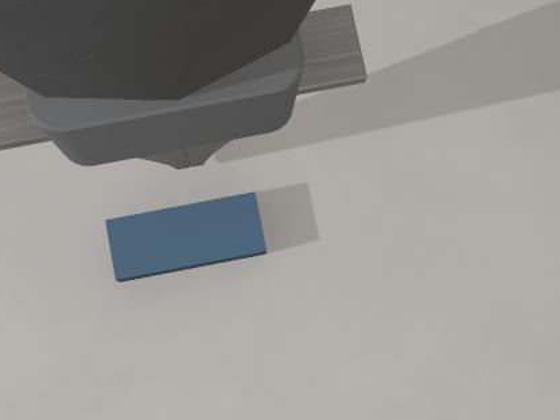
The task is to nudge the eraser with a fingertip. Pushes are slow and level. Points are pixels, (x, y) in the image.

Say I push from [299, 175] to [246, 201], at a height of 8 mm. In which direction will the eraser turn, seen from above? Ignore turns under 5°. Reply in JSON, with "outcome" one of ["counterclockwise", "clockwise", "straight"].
{"outcome": "straight"}
